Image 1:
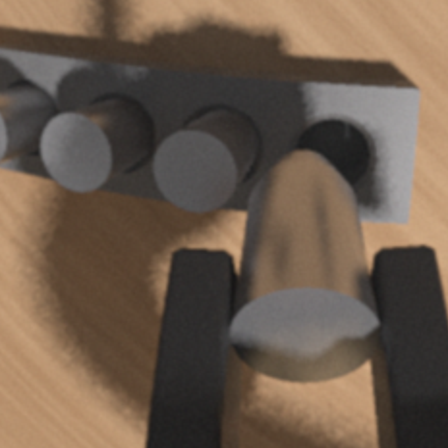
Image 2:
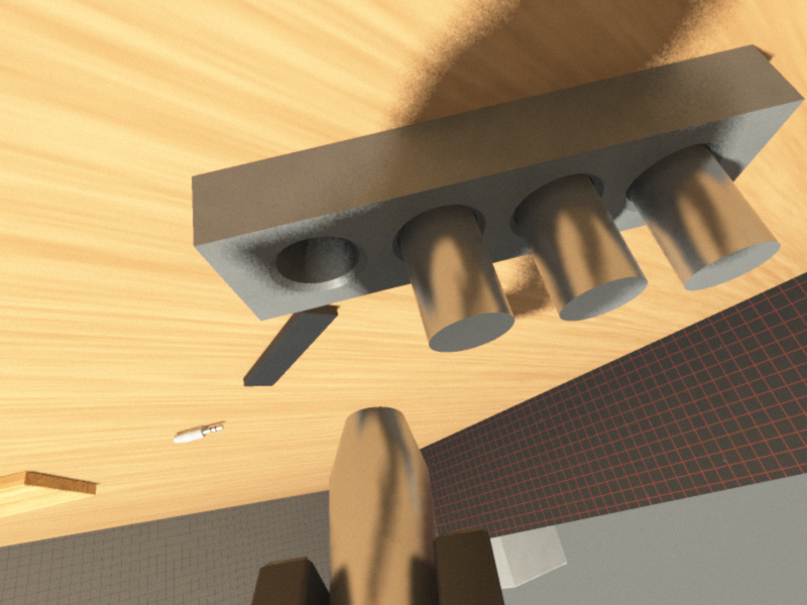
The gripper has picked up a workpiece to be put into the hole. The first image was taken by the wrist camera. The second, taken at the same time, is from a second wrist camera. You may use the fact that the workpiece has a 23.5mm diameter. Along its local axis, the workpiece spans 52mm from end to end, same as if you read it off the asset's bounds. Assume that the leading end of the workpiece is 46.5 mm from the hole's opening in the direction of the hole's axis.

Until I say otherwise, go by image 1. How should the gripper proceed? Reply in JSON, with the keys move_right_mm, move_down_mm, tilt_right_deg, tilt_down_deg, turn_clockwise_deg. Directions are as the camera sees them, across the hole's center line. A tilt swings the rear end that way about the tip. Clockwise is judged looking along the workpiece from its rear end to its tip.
{"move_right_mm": 5.8, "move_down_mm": 6.1, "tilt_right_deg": -5, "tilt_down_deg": -14, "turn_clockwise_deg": 0}
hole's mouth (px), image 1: (332, 156)
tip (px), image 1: (302, 178)
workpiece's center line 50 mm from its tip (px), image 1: (305, 329)
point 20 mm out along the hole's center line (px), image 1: (330, 173)
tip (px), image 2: (375, 421)
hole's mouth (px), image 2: (319, 266)
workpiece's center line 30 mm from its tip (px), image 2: (384, 550)
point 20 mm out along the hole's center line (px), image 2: (330, 327)
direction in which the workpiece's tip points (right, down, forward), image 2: [-0.11, -0.75, 0.65]
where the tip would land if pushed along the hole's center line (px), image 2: (343, 271)
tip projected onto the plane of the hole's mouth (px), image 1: (314, 138)

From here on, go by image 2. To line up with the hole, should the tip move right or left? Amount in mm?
left, 6.8 mm

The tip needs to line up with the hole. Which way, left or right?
left

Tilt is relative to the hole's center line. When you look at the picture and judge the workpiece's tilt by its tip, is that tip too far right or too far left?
The tip is too far right.

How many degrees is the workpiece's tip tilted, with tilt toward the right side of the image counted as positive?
7°

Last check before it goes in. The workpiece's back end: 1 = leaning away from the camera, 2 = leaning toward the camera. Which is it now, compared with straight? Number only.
2

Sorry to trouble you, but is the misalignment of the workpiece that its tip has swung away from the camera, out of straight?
Yes
